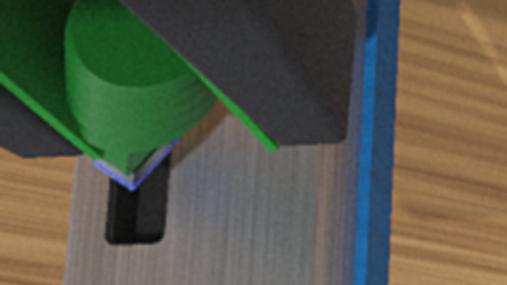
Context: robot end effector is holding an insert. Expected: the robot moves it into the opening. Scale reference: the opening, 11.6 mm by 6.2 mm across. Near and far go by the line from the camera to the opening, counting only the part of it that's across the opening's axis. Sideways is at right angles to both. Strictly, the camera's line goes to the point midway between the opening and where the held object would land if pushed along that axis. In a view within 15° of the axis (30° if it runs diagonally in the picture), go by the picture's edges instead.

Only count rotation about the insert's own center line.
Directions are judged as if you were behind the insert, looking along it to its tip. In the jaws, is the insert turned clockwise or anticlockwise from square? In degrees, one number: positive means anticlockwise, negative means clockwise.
-31
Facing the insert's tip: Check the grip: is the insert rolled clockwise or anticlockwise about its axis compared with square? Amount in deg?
31° anticlockwise
